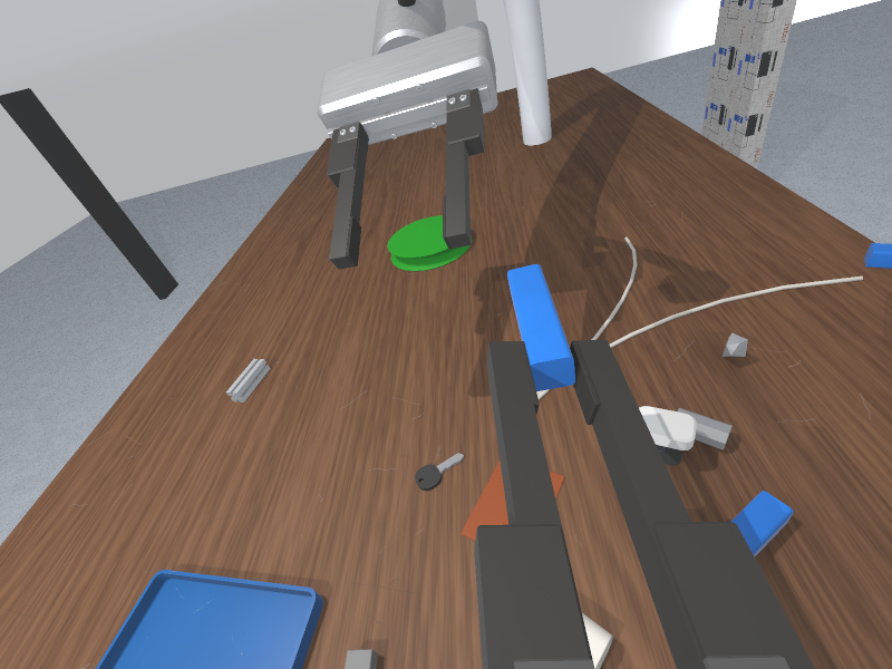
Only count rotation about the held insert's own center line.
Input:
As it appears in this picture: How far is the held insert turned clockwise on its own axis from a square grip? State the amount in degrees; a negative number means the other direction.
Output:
-15

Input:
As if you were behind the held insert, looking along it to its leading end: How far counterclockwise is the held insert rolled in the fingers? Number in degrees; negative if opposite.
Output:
15
